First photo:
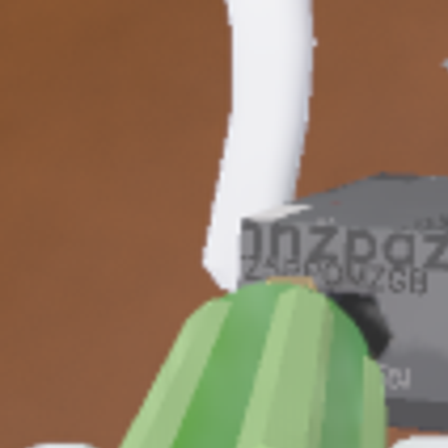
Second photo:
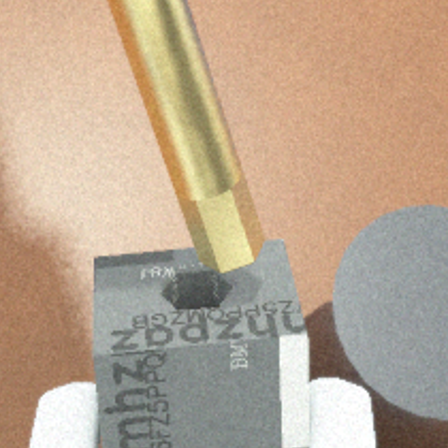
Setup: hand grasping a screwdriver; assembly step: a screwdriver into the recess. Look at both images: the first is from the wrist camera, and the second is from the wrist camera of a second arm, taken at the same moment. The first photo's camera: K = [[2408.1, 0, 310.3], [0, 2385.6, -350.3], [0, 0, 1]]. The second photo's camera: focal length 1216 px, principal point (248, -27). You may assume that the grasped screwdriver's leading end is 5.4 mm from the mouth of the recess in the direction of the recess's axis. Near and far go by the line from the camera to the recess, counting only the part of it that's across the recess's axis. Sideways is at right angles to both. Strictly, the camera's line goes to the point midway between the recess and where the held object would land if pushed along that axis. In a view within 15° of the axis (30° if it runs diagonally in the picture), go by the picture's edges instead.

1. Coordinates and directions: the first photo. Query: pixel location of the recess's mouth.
(348, 333)

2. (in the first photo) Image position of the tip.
(290, 312)

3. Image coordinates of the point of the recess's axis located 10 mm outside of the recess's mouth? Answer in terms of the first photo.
(321, 348)

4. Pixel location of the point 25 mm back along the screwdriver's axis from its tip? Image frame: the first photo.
(280, 355)

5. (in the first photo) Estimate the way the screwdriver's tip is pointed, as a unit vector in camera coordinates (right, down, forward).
[0.02, 0.13, 0.99]

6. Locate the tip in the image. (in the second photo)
(233, 254)

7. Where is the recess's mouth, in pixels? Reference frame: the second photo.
(196, 287)

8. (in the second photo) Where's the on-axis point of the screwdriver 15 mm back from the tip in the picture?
(195, 140)

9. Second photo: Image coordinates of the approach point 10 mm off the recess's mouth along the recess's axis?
(191, 210)

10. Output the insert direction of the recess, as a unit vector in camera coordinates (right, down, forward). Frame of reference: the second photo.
[0.04, 0.93, 0.36]

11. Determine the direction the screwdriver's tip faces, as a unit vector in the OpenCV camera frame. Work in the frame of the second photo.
[0.27, 0.89, 0.37]

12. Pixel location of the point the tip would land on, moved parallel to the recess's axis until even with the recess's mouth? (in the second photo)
(235, 295)

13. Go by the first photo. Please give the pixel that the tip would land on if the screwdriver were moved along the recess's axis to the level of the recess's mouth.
(305, 305)

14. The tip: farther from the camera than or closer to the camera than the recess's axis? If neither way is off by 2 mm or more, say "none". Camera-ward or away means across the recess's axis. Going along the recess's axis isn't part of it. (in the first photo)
Farther

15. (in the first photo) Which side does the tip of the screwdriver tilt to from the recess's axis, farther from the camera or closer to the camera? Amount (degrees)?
12° farther

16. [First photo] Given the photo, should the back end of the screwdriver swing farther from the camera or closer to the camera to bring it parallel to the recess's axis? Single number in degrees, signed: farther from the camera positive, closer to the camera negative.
12

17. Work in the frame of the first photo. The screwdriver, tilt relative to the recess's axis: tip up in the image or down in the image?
Up
